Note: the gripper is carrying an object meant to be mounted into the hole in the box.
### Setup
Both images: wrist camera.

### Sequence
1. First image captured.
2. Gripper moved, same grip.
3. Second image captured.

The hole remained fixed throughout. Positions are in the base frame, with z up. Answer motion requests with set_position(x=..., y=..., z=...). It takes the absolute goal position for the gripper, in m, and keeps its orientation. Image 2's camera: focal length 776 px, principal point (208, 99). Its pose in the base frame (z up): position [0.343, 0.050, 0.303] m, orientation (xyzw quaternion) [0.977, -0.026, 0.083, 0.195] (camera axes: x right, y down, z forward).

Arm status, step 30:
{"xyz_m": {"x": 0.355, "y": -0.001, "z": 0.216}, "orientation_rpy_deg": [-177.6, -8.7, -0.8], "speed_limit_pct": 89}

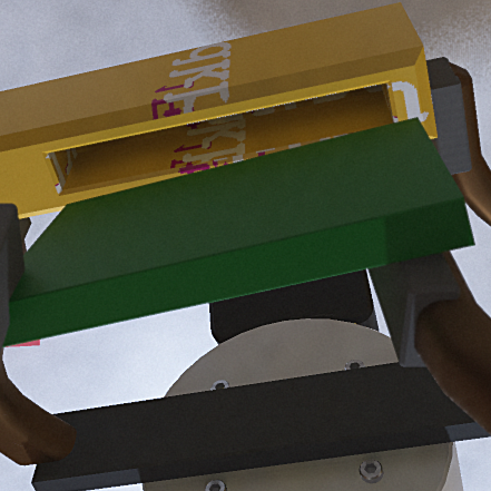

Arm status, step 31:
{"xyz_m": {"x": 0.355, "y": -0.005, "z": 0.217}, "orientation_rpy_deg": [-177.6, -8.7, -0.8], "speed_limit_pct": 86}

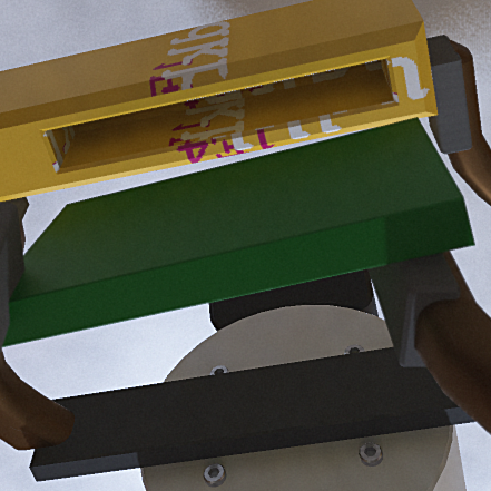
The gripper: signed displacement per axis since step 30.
{"x": 0.000, "y": -0.004, "z": 0.001}
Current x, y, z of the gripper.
{"x": 0.355, "y": -0.005, "z": 0.217}
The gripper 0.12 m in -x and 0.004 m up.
set_position(x=0.235, y=-0.005, z=0.221)
